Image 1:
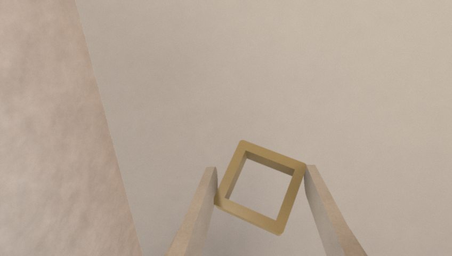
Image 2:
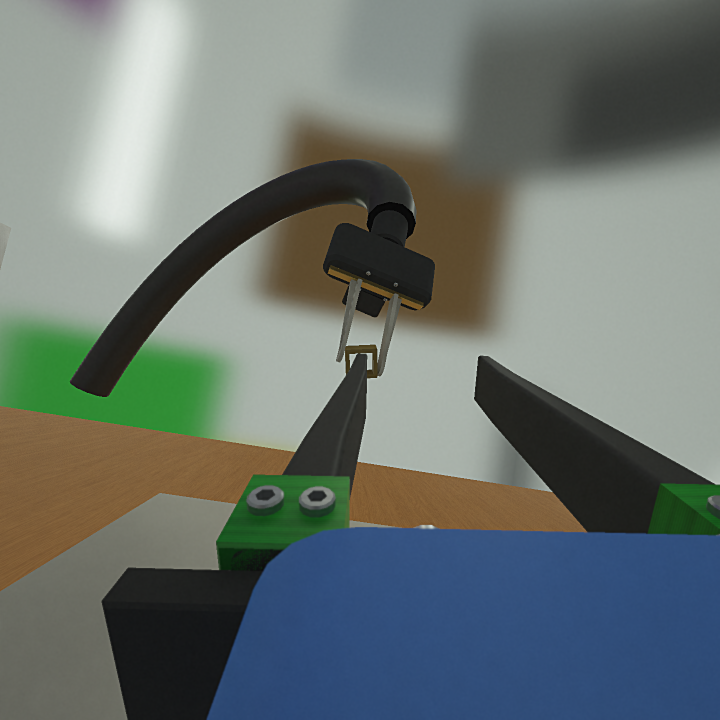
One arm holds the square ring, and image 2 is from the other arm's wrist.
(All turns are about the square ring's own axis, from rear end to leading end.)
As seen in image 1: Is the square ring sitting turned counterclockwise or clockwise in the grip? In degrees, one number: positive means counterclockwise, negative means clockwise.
-24

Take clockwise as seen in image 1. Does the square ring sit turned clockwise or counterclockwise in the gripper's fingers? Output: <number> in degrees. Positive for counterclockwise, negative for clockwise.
-24
